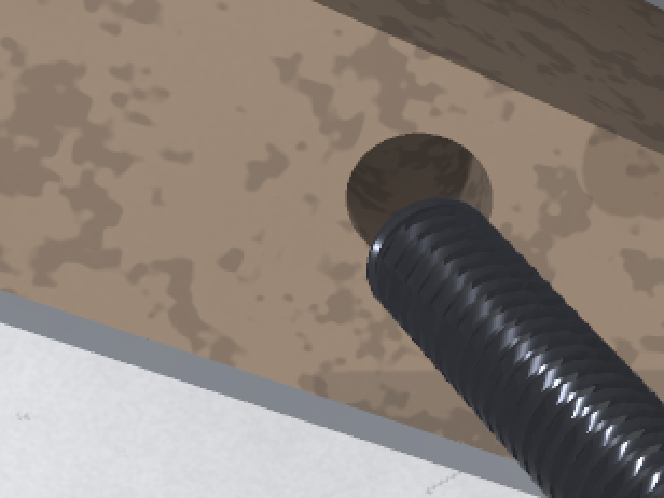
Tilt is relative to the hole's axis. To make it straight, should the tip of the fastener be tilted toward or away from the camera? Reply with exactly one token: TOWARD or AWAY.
AWAY
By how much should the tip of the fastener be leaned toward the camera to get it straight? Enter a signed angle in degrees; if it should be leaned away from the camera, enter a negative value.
-7°
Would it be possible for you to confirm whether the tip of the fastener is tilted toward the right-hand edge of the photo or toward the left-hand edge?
It is tilted toward the left-hand edge.
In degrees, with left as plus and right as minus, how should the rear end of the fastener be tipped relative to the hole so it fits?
+17°
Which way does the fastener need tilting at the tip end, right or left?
Right
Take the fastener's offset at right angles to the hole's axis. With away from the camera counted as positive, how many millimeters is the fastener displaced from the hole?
-4 mm
